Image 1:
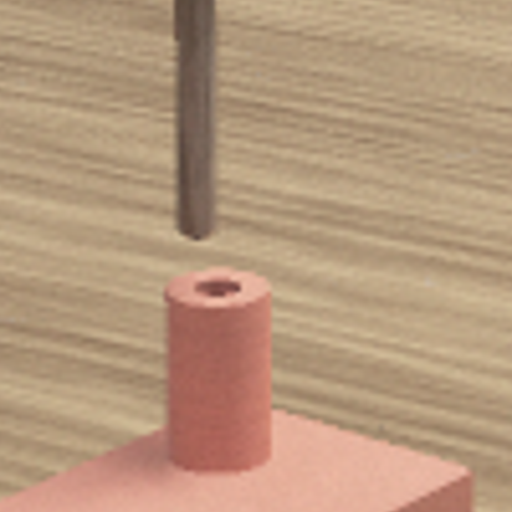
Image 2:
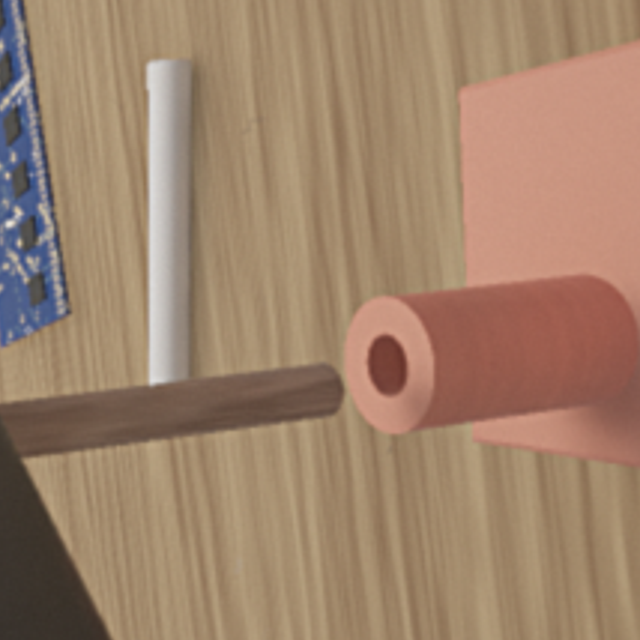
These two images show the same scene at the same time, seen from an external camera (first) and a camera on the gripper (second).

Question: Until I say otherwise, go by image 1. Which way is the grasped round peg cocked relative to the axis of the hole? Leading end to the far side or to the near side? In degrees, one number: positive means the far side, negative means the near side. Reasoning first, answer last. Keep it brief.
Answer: If it were straight, the grasped round peg would be seen about 70° from end-on
It's seen about 70° from end-on
Its rear end leans 70 - 70 = 0°
=> 0
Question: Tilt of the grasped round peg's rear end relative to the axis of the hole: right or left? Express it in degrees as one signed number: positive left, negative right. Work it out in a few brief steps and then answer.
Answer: Leading end at (198, 234)
20 mm back along its center line: (196, 67)
If it were straight, that would be at (195, 67)
The difference has a component of 0.3 px right
At about 8.82 px/mm, that's 0.3 / 8.82 = 0.0 mm
Its rear end leans asin(0.0 / 20) = 0° that way
=> 0
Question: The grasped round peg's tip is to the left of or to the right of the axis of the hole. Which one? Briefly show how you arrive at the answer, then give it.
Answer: Leading end at (198, 234), hole at (217, 287)
Gap along the axis ≈ 6.7 mm
Pushed straight in, it lands at (198, 290)
Its miss has a component of 18.8 px left
Scale that way ≈ 8.73 px/mm
Offset = 18.8 / 8.73 = 2.2 mm
=> Left
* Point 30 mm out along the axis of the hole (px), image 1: (214, 37)
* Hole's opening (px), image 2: (387, 365)
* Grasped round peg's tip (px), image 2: (333, 388)
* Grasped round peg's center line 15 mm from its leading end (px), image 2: (170, 410)
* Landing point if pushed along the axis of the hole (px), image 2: (402, 379)
